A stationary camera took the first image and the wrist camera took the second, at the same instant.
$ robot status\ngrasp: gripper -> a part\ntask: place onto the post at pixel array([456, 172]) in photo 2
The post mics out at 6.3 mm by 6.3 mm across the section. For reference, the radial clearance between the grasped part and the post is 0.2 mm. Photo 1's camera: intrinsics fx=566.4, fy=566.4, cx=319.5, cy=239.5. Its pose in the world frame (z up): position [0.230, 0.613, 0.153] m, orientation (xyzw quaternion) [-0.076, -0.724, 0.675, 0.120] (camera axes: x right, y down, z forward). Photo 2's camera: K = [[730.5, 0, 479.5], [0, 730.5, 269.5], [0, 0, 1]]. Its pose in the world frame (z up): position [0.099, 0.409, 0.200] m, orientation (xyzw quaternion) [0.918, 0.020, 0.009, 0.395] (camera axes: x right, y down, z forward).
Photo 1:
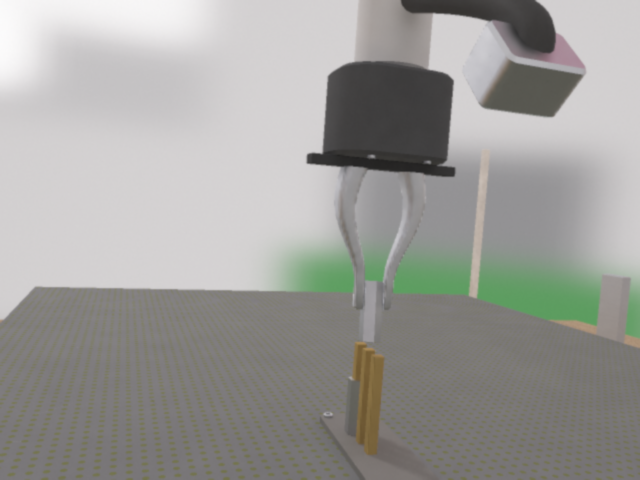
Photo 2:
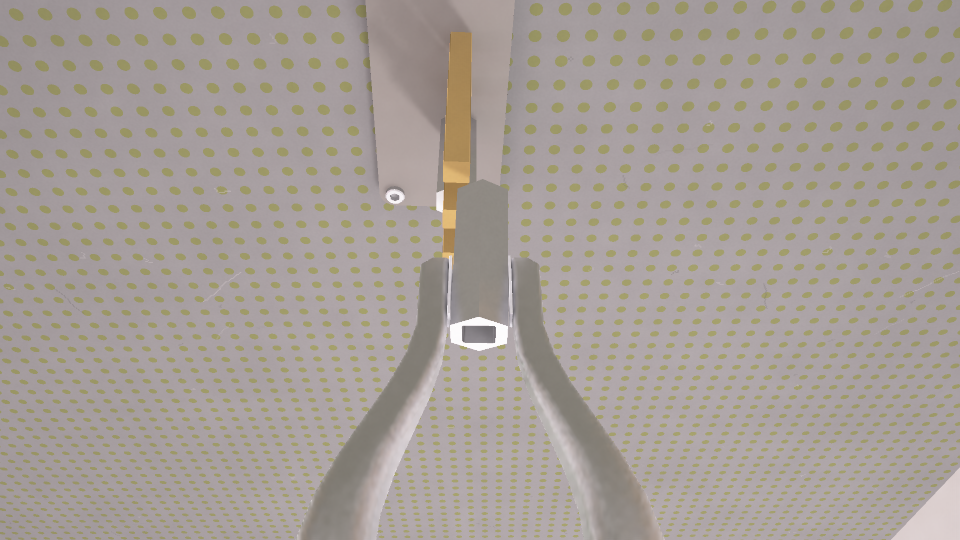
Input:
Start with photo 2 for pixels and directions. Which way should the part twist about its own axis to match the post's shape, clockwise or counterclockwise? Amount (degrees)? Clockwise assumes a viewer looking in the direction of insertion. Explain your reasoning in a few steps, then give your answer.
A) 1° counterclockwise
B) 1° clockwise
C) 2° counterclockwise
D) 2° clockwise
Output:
Across its leading end, its midline runs from (457, 197) to (507, 198)
Matched to the post, that would run from (457, 196) to (507, 198)
So it's rolled about 2° counterclockwise
So: D

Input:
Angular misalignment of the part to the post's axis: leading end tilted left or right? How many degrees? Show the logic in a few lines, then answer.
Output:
Leading end at (482, 197)
30 mm back along its center line: (479, 307)
If it were straight, that would be at (483, 296)
The difference has a component of 3.0 px left
At about 4.94 px/mm, that's 3.0 / 4.94 = 0.6 mm
Its rear end leans asin(0.6 / 30) = 1° that way, so its leading end points right
So: right, 1°

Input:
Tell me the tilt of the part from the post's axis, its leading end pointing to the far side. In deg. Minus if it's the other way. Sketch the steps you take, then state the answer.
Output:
Leading end at (482, 197)
30 mm back along its center line: (479, 307)
If it were straight, that would be at (483, 296)
The difference has a component of 12.5 px to the far side
At about 3.24 px/mm, that's 12.5 / 3.24 = 3.9 mm
Its rear end leans asin(3.9 / 30) = 7° that way, so its leading end points to the near side
So: -7

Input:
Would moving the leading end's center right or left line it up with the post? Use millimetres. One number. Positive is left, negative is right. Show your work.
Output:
Leading end at (482, 197), post at (456, 172)
Gap along the axis ≈ 8.8 mm
Pushed straight on, it lands at (482, 173)
Its miss has a component of 26.2 px right
Scale that way ≈ 4.23 px/mm
Offset = 26.2 / 4.23 = 6.2 mm
So: 6.2

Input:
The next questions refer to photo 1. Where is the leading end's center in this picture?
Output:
(369, 341)

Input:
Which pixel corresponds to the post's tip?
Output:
(377, 355)

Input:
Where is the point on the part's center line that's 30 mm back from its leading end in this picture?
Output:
(371, 291)

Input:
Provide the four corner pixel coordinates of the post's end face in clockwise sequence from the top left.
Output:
(371, 354), (380, 354), (384, 357), (374, 357)

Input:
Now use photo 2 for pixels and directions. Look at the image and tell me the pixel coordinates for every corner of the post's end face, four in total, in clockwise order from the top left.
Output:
(443, 161), (470, 162), (469, 183), (442, 182)

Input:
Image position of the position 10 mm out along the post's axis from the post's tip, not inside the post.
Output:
(455, 200)

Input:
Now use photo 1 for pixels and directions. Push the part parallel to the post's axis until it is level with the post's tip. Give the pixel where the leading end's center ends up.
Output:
(368, 355)

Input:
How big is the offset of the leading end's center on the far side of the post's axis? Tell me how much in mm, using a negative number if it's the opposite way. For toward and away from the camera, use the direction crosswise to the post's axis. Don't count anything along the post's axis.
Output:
-2.3

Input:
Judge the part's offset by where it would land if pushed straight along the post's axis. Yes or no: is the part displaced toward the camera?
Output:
Yes

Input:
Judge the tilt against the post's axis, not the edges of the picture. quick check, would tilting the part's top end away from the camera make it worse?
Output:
yes

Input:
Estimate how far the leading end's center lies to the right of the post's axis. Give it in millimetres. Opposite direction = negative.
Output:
-5.7
